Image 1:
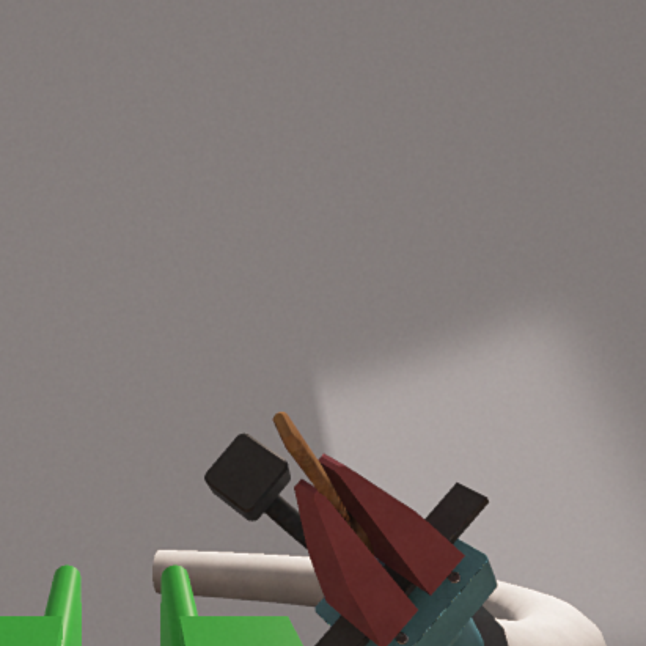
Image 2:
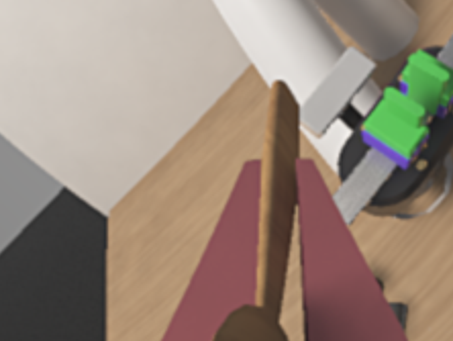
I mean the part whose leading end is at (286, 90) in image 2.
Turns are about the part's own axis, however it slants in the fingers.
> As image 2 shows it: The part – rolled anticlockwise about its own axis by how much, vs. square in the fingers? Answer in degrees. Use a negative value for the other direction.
28.2
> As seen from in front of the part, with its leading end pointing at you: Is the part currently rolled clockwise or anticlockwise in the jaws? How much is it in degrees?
28.2 degrees clockwise
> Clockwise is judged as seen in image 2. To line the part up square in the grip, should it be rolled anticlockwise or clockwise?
clockwise
